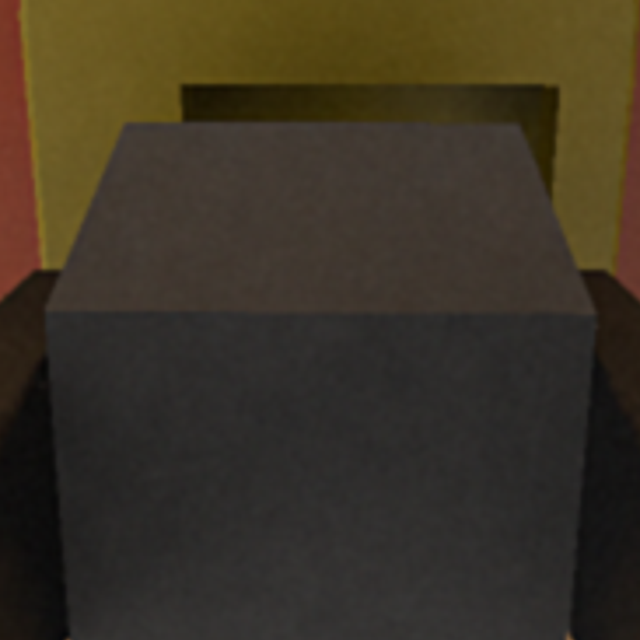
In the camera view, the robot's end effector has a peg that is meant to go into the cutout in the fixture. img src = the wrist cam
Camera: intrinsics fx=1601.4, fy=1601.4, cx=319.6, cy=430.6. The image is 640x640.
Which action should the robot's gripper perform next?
Tilt the peg's tail end 2° farther from the camera, pivoting on its leading end. Move the peg 4 mm right. Then guide it straight in.
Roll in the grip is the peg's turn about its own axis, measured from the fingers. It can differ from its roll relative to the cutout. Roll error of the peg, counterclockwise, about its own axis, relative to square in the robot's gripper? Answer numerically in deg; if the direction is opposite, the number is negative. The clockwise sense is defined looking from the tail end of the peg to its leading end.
0
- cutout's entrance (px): (367, 261)
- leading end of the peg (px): (321, 306)
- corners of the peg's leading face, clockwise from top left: (124, 121), (519, 123), (498, 473), (142, 471)
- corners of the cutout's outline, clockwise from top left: (180, 84), (560, 84), (536, 420), (194, 420)
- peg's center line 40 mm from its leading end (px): (319, 540)
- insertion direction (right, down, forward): [0.00, -0.47, 0.88]
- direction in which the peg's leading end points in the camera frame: [0.00, -0.44, 0.90]
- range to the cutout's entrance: 14.6 cm
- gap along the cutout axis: 9 mm
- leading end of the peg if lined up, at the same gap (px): (370, 301)
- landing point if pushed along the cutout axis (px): (321, 265)
